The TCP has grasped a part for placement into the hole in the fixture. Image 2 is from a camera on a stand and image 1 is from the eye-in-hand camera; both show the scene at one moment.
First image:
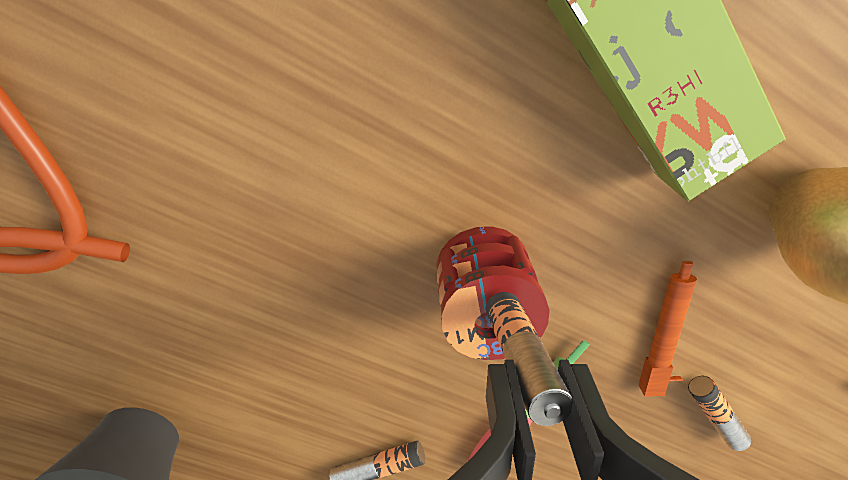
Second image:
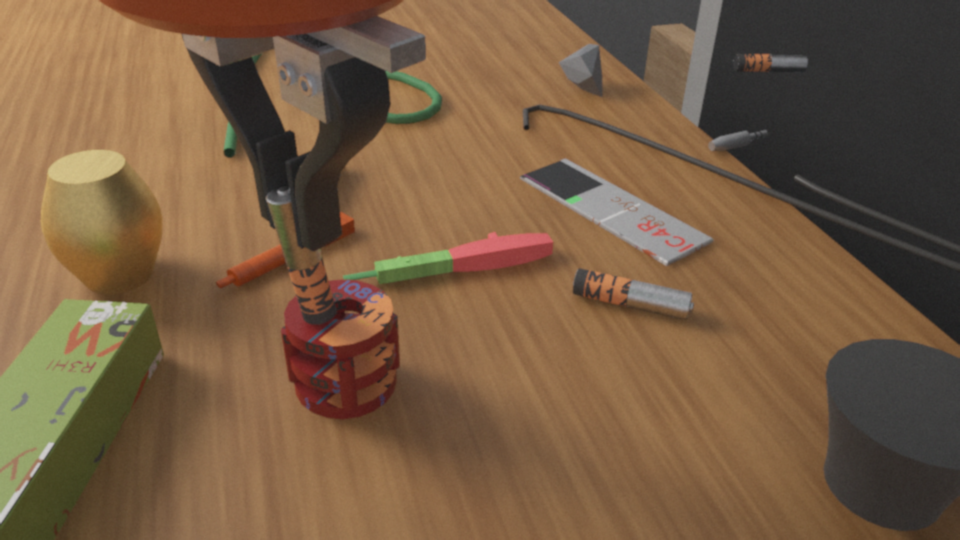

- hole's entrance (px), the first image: [491, 325]
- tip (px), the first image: [502, 306]
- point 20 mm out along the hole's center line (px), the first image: [502, 371]
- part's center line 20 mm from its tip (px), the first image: [520, 345]
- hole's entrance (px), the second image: [345, 309]
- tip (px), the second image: [320, 314]
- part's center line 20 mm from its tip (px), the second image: [305, 262]
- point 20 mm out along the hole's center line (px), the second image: [340, 257]
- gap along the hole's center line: 1.1 mm
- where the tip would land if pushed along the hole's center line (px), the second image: [320, 317]
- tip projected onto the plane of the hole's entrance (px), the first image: [501, 304]
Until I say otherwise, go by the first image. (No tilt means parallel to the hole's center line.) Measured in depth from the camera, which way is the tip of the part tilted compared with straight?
Away from the camera
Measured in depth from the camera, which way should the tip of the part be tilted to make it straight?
Toward the camera
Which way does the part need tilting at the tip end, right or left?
Right
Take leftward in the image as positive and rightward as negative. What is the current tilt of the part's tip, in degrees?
6°
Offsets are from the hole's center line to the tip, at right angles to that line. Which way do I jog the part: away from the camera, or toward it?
away
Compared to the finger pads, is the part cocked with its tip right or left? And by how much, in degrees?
6° left
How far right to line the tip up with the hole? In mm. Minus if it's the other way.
-4.5
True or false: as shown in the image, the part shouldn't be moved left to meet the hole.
False
